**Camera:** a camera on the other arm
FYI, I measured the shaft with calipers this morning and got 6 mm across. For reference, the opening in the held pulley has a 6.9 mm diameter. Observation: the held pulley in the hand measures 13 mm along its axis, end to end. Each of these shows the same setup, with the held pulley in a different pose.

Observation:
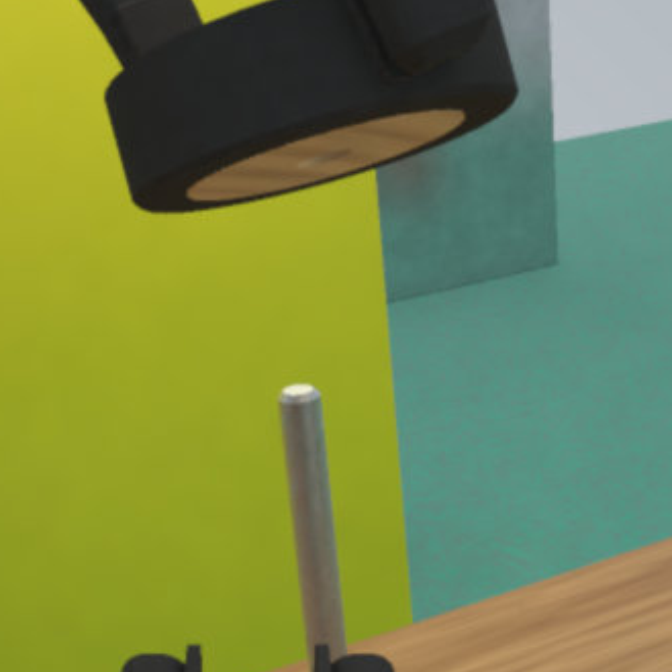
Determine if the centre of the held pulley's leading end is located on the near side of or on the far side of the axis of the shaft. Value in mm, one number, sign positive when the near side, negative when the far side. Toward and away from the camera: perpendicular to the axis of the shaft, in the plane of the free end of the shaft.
10.1
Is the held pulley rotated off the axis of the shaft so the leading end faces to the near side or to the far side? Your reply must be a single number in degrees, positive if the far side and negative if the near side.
-17
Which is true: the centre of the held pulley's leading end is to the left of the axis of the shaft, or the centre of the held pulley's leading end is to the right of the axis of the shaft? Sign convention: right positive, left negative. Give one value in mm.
6.5
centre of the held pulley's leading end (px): [325, 158]

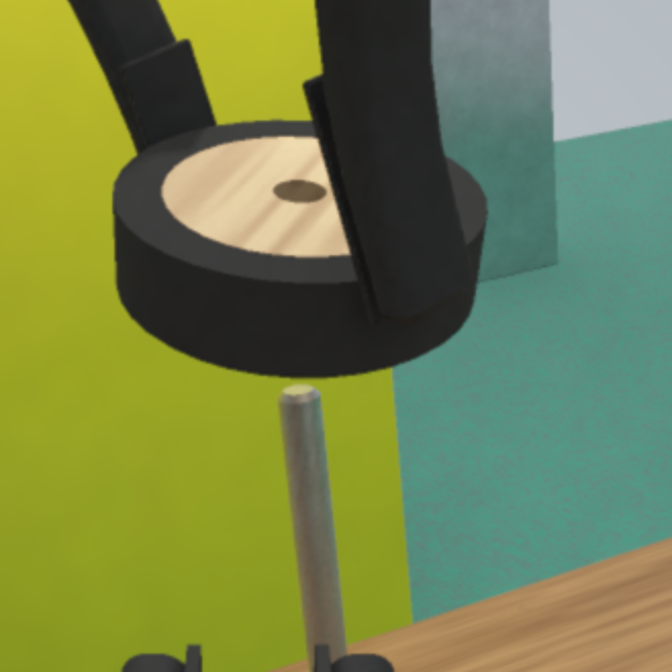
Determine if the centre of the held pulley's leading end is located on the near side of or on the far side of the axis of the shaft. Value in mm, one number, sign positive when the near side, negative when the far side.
-0.6
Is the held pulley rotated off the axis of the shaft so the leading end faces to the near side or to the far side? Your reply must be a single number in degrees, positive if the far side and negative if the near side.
16
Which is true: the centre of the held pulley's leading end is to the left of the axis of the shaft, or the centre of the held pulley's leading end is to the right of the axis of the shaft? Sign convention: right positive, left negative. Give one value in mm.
1.2
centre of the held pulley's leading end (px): [295, 283]

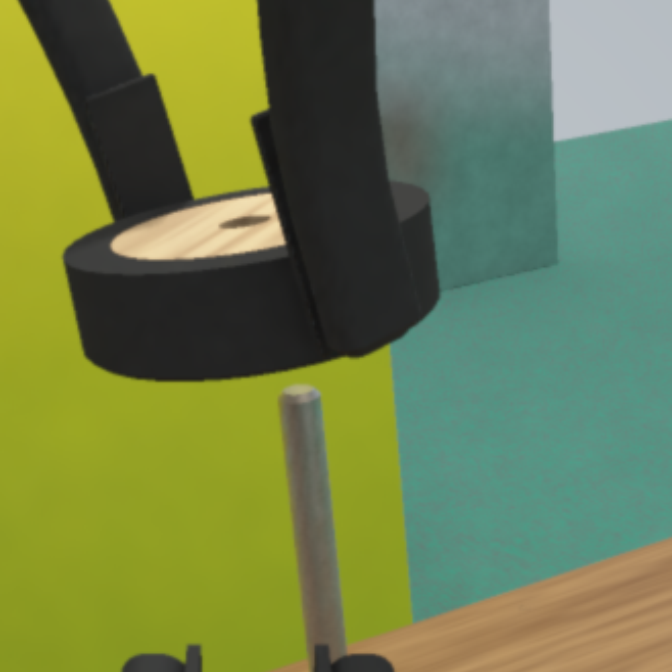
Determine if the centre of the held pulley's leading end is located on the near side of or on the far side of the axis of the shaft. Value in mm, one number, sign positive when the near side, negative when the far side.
2.2
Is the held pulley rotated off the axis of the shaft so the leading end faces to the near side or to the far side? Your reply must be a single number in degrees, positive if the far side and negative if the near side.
0
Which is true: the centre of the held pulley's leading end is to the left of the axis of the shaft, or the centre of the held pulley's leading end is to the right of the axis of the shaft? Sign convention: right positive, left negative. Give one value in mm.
-3.9
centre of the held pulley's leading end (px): [260, 320]

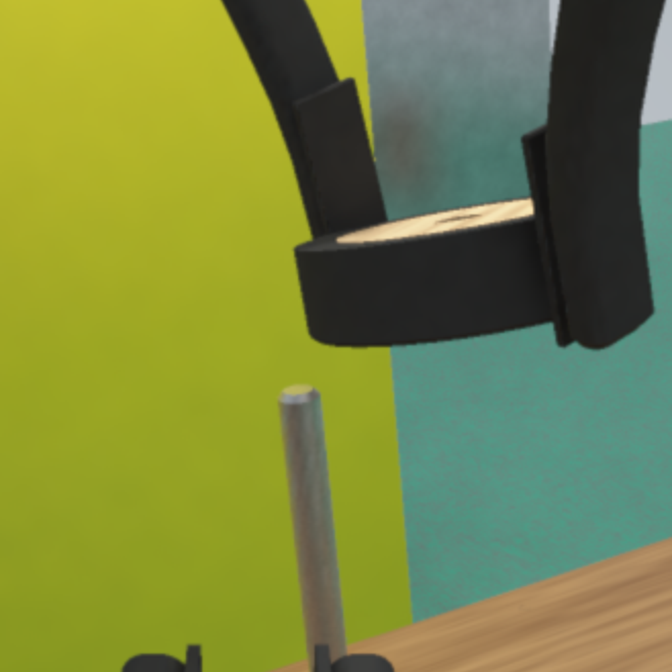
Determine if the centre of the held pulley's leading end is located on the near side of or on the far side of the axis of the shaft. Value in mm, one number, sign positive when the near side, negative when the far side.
-13.9
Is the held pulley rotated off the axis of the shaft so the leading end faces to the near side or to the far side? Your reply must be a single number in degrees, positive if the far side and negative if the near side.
-8
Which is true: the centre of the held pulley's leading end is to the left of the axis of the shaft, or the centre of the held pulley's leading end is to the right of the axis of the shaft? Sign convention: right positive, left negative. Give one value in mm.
25.2
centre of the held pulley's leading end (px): [471, 310]

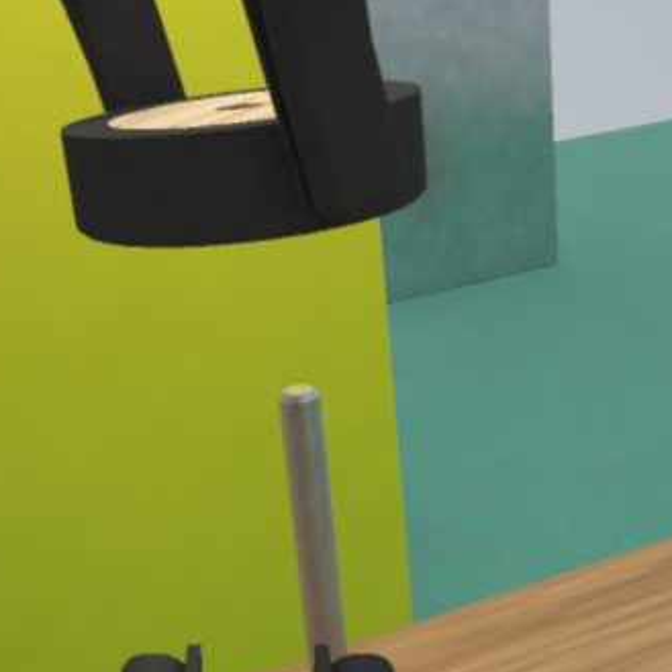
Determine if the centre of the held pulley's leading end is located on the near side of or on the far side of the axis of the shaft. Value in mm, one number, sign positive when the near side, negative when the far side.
-6.3
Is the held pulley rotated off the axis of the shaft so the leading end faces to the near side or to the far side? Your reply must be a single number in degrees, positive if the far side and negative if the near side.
0
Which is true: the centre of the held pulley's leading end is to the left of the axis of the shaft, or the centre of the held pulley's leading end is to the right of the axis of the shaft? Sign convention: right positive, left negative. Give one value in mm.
-3.5
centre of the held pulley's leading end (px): [251, 207]

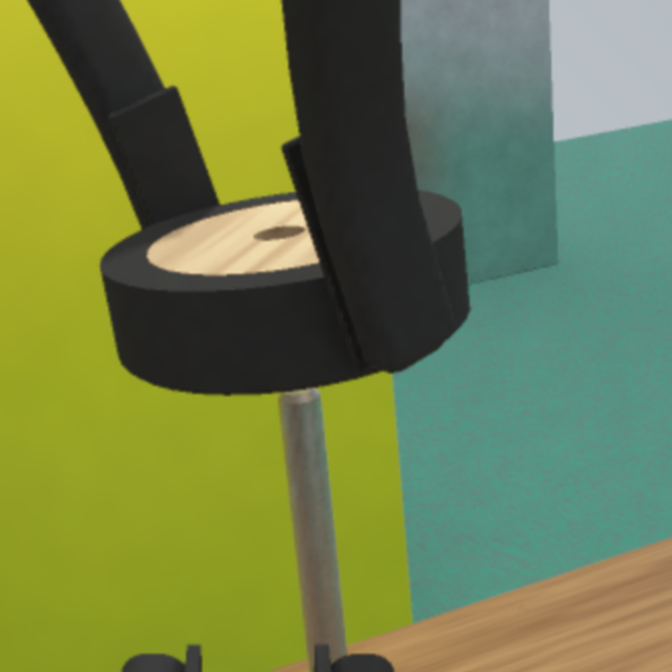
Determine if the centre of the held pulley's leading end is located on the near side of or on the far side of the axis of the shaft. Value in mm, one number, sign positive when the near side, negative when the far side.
-0.1
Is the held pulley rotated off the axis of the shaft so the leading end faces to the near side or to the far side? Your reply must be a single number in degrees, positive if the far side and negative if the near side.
2
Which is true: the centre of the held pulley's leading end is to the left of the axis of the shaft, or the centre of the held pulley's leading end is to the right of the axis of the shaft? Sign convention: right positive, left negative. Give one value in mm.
0.2
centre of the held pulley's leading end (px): [293, 329]

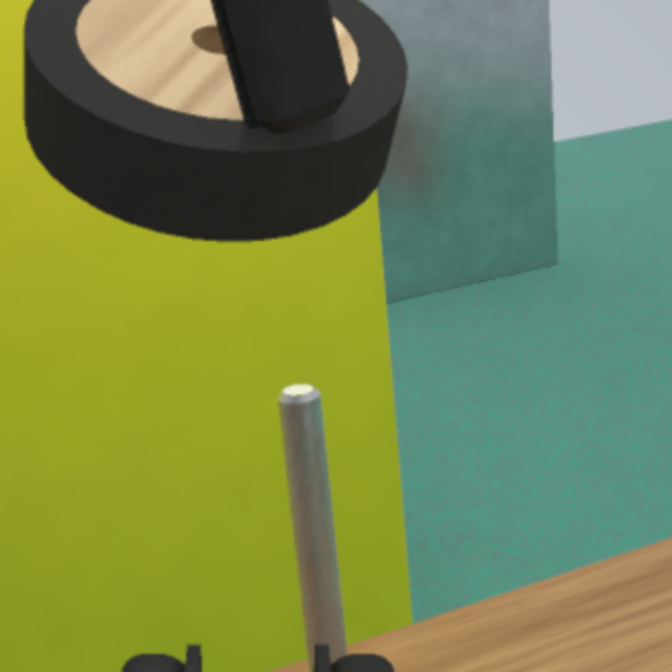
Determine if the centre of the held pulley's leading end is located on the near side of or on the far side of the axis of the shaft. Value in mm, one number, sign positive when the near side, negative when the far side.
-4.8
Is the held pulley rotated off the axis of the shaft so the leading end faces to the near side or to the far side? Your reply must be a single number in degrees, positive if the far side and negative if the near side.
27
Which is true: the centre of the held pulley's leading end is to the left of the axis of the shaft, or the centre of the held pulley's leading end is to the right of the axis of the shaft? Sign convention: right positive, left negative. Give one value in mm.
-7.9
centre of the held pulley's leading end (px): [208, 131]
